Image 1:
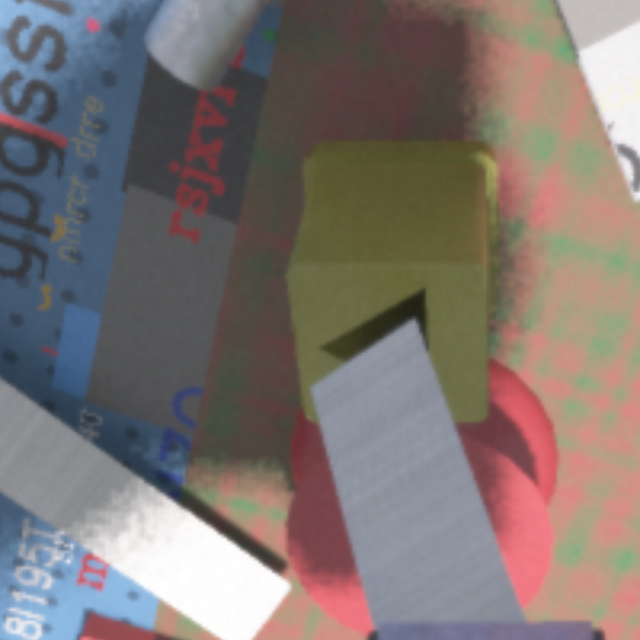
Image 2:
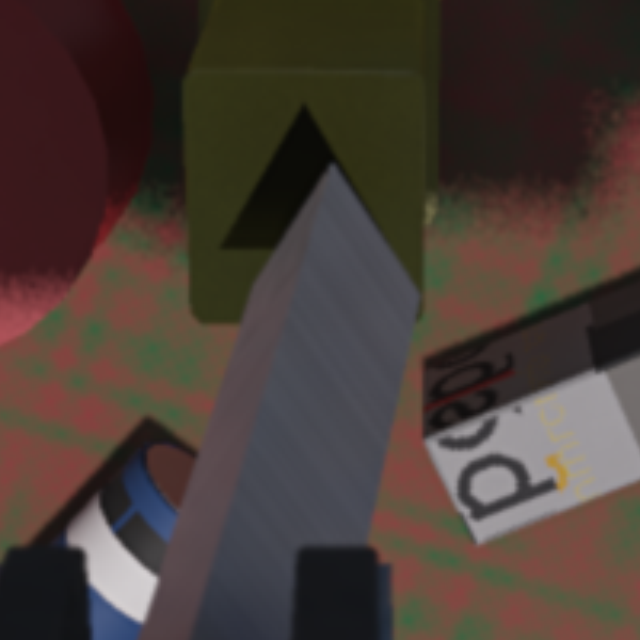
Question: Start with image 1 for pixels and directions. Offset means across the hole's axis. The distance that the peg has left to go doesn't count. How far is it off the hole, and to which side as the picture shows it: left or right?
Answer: 1.1 mm to the left
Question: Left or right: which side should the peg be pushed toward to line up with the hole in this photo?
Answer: right
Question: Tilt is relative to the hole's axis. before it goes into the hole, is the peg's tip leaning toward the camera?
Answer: yes
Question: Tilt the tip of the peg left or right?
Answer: Right
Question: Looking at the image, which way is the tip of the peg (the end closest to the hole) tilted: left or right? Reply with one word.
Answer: left
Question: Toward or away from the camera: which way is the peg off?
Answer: Toward the camera
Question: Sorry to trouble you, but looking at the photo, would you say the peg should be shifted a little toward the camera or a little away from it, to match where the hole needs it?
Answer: away
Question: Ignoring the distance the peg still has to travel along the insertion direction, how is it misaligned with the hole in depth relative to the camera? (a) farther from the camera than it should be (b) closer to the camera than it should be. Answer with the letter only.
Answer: b
